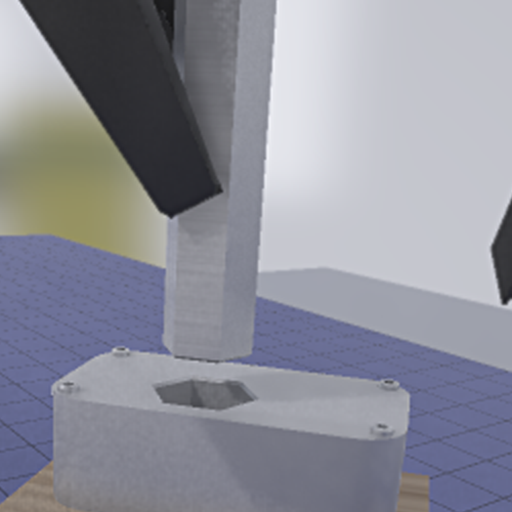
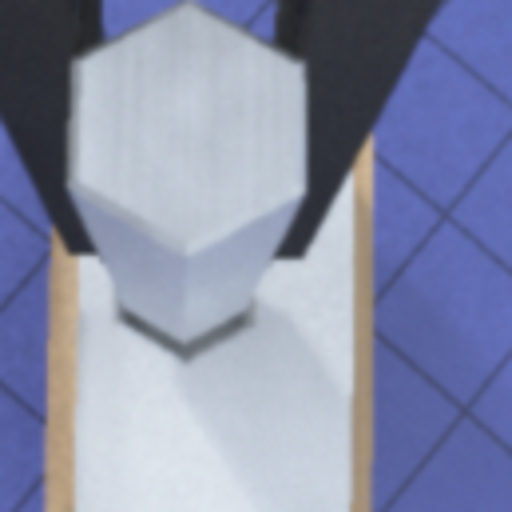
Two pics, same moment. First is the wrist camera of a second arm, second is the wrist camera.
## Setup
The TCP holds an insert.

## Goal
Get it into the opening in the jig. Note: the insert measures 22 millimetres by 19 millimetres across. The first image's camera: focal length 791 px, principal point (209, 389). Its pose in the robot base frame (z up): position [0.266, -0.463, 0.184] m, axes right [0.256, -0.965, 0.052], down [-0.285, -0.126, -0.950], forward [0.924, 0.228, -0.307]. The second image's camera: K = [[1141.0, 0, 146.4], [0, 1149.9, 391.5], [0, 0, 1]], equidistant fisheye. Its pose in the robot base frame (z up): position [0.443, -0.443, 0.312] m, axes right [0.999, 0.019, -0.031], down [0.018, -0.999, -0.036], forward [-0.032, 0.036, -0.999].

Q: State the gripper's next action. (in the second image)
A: It's lined up and straight, so slide it straight in.

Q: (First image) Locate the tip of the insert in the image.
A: (206, 351)

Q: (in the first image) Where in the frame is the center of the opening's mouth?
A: (204, 391)

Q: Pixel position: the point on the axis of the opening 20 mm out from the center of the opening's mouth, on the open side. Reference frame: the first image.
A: (208, 311)

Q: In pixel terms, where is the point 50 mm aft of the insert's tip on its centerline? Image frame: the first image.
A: (218, 131)

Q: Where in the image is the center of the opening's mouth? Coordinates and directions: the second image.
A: (185, 282)

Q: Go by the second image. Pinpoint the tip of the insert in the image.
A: (185, 273)

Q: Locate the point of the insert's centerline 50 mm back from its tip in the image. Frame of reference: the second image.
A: (186, 212)

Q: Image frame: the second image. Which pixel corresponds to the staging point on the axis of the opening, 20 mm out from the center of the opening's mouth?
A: (185, 264)

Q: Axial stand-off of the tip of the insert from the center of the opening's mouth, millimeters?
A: 10.1 mm

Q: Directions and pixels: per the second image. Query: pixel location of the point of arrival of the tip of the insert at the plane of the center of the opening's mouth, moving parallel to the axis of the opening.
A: (185, 282)

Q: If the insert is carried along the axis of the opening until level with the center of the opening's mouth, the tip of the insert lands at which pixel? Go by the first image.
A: (204, 391)
